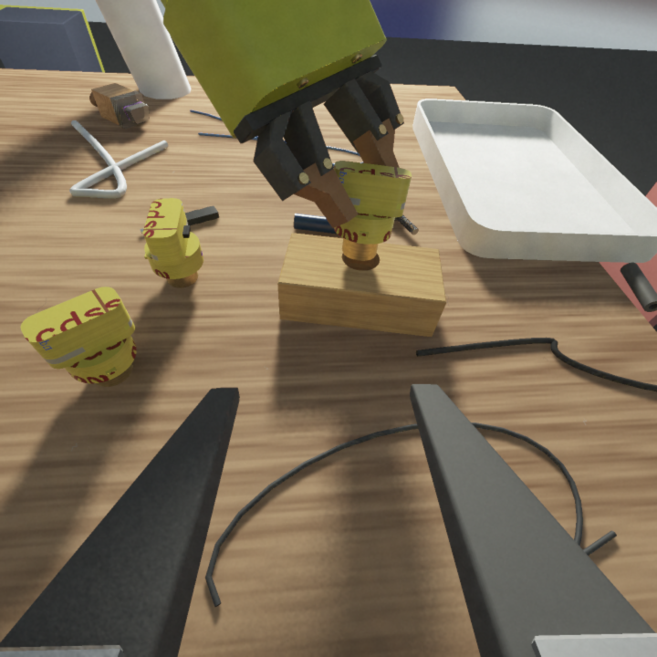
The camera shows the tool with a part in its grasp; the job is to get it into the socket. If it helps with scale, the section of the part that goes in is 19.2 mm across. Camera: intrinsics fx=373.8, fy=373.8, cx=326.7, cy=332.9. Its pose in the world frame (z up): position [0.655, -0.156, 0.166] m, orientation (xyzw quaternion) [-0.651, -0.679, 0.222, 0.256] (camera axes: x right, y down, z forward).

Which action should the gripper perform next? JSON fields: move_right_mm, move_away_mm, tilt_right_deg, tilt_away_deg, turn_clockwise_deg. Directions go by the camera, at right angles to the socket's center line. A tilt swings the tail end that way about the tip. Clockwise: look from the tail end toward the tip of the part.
{"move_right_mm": 1.6, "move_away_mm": 3.2, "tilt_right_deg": -1, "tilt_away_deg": -10, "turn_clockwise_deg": 0}
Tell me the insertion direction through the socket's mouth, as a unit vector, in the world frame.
[0.00, 0.00, -1.00]
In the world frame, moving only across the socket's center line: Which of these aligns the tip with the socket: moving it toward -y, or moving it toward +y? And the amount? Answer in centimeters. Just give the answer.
0.2 cm +y
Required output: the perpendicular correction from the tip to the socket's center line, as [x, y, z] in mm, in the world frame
[-3.0, 2.0, 0.0]
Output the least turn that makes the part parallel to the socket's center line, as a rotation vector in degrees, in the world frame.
[2, 10, 0]
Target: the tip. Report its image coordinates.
[358, 252]
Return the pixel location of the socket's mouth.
[360, 258]
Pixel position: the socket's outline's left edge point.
[342, 255]
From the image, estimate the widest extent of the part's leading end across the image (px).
33
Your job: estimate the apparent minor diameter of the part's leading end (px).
15
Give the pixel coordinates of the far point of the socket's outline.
[362, 246]
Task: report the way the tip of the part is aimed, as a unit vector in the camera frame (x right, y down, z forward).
[-0.10, 0.76, 0.64]
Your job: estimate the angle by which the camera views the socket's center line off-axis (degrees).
52
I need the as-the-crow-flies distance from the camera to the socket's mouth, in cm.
21.9 cm
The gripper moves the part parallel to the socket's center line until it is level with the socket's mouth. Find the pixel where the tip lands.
[357, 261]
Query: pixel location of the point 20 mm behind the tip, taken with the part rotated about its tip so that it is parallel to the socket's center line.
[363, 221]
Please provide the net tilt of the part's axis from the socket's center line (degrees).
11
